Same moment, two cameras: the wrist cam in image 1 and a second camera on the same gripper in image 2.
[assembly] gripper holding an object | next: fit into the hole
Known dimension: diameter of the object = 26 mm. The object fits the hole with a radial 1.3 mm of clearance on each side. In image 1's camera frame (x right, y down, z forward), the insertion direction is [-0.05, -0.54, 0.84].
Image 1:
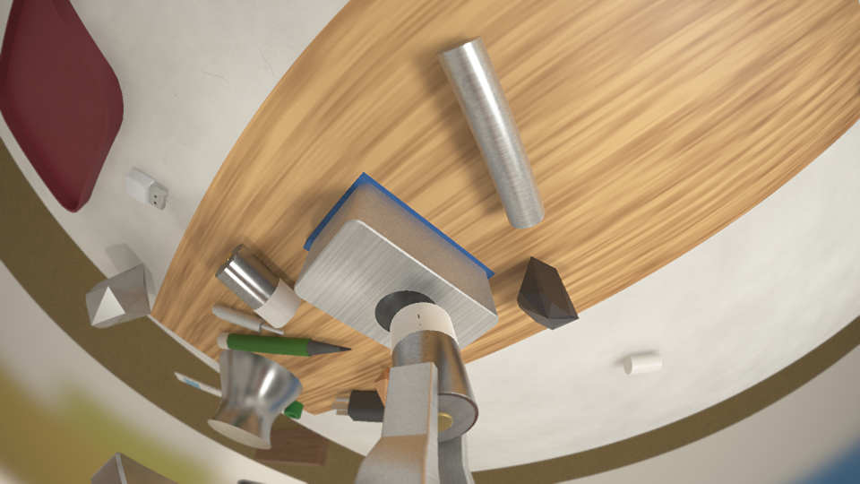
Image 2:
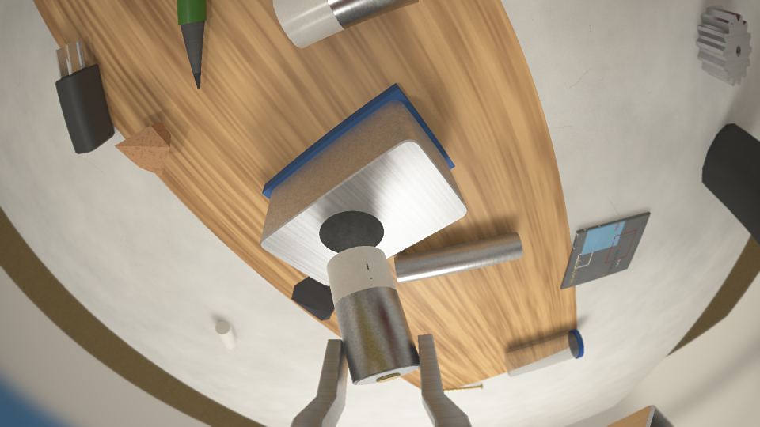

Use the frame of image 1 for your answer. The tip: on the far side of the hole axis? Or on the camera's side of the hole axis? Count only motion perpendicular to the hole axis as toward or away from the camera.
Camera's side

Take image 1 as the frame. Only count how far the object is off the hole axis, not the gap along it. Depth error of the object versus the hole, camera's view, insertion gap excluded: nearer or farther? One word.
nearer

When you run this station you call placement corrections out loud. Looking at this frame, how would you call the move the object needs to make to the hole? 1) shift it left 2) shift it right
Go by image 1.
1

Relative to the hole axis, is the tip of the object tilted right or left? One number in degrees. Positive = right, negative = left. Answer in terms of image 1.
-4

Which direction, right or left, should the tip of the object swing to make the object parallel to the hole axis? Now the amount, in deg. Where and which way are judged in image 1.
Right, 4°

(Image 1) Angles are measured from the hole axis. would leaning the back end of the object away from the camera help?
yes

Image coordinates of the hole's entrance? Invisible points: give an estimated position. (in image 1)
(406, 314)

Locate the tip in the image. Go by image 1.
(421, 328)

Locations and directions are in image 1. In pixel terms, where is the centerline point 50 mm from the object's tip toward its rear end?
(437, 420)

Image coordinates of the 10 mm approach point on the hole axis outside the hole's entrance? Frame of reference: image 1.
(406, 330)

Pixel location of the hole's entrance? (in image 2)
(351, 234)

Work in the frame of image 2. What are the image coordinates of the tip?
(356, 262)

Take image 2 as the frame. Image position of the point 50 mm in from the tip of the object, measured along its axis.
(387, 376)

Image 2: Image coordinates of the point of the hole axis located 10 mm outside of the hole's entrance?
(352, 252)

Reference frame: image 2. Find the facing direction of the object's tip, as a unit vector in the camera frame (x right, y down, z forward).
[-0.26, -0.75, 0.60]

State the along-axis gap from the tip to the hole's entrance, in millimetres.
10.6 mm

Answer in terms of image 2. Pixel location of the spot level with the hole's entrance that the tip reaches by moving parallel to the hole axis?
(354, 244)

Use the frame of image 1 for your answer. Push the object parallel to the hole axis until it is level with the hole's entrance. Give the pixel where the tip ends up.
(420, 310)
